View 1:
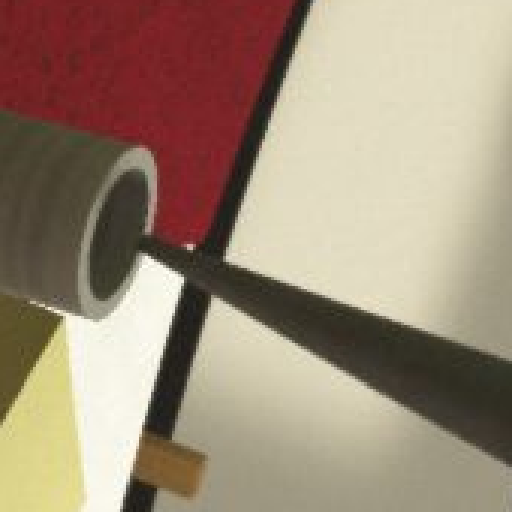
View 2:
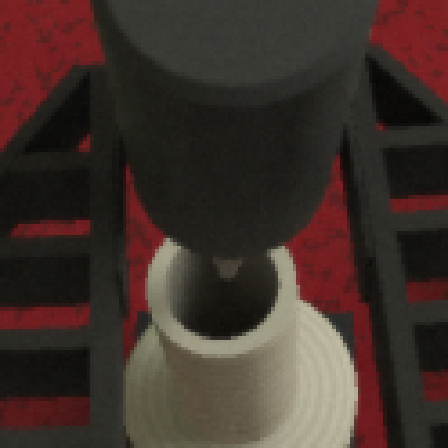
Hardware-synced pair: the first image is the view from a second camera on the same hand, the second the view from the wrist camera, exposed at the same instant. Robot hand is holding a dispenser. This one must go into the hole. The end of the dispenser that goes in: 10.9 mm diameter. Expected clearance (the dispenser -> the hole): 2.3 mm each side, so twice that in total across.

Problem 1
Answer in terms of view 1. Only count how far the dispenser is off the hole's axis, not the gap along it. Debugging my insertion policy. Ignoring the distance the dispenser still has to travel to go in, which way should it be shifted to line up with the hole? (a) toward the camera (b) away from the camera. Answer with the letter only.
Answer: a

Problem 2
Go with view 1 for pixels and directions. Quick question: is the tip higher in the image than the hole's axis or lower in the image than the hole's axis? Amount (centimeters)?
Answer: 0.01 cm lower

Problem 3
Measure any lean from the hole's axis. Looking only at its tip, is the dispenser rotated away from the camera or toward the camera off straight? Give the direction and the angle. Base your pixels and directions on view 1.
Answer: Away from the camera, 5°

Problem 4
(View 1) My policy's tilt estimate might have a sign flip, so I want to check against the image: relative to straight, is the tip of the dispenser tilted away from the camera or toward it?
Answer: The tip is tilted away from the camera.

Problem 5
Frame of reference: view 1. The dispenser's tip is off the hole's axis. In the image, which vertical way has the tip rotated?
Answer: Up

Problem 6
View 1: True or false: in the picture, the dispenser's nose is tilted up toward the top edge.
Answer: True
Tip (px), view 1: [142, 242]
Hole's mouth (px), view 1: [119, 234]
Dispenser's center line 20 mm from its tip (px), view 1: [295, 313]
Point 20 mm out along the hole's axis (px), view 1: [284, 281]
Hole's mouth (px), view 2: [221, 285]
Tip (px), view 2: [227, 271]
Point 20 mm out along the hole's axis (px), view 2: [211, 227]
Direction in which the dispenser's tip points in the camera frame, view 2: [0.06, 0.43, 0.90]
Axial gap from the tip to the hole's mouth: 0.24 cm
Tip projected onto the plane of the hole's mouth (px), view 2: [228, 278]
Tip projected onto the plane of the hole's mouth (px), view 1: [123, 236]

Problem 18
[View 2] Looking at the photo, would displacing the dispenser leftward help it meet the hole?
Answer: Yes

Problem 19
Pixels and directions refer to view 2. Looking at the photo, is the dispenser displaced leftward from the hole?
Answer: No
